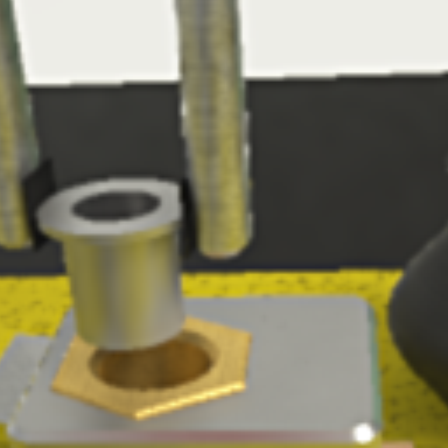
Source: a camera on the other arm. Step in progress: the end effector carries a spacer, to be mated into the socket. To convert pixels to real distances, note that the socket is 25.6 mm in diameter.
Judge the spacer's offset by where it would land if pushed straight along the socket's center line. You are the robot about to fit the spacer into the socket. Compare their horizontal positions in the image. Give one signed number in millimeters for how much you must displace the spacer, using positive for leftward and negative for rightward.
-4 mm
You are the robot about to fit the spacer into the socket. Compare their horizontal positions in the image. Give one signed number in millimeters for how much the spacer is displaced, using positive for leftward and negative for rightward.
+4 mm
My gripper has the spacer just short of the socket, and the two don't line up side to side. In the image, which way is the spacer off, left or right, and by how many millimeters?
Left, 4 mm
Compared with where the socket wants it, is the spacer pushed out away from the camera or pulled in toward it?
Pushed out
